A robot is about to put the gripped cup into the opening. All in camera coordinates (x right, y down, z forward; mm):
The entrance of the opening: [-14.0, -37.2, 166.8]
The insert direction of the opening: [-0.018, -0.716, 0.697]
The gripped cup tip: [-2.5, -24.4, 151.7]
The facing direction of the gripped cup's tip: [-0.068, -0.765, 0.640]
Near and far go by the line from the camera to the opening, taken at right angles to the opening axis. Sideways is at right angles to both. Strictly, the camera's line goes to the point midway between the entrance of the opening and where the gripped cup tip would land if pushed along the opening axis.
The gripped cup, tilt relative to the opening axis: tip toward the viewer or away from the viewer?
toward

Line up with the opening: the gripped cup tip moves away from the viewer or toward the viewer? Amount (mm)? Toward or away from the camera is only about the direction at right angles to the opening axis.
3 mm away

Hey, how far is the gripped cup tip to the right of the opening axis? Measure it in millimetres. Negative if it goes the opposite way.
11

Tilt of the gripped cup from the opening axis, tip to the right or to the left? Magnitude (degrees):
3° left
